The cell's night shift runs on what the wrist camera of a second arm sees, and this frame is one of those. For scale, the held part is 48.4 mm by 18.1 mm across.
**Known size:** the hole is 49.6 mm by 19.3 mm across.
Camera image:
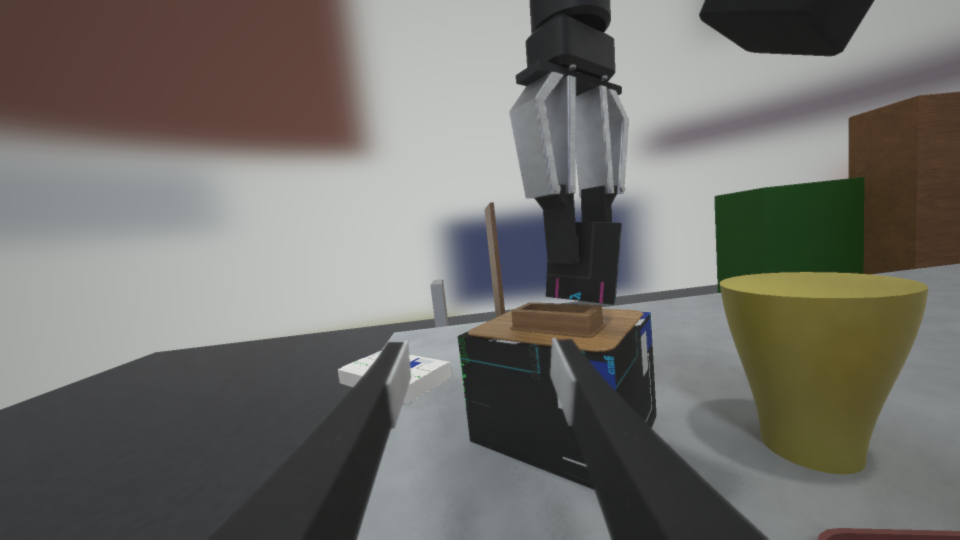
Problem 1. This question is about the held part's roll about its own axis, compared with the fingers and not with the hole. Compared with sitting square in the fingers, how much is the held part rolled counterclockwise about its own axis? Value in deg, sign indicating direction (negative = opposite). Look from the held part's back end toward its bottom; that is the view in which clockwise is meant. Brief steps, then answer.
Across its bottom, its midline runs from (549, 294) to (614, 302)
Square in the fingers, that would run from (555, 292) to (608, 305)
So it's rolled about 28° counterclockwise
Final answer: 28

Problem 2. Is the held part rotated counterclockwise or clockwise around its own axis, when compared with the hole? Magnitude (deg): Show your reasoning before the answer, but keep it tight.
Across its bottom, its midline runs from (549, 294) to (614, 302)
Matched to the hole, that would run from (551, 293) to (612, 303)
So it's rolled about 12° counterclockwise
Final answer: 12 degrees counterclockwise

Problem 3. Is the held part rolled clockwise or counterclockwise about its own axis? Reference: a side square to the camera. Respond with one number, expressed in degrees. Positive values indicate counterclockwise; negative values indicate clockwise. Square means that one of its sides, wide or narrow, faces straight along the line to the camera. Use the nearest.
-8

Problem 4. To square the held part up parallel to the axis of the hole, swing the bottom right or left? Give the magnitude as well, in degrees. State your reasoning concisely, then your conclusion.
Bottom at (580, 298)
50 mm back along its center line: (584, 231)
If it were straight, that would be at (575, 232)
The difference has a component of 9.7 px right
At about 1.43 px/mm, that's 9.7 / 1.43 = 6.8 mm
Its back end leans asin(6.8 / 50) = 8° that way, so its bottom points left
Final answer: 8 degrees right

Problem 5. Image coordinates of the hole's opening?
(555, 308)

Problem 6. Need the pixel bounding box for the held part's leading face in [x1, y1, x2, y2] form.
[546, 293, 615, 304]

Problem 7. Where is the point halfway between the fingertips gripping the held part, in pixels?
(580, 259)

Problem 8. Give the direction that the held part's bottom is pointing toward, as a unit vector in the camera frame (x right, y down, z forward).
[-0.02, 0.99, 0.13]

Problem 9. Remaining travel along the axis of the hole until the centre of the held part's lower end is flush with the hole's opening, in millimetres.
3.5 mm

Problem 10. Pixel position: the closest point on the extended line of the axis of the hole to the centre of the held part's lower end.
(554, 303)

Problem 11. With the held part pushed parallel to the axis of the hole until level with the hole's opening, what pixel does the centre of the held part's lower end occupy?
(580, 303)
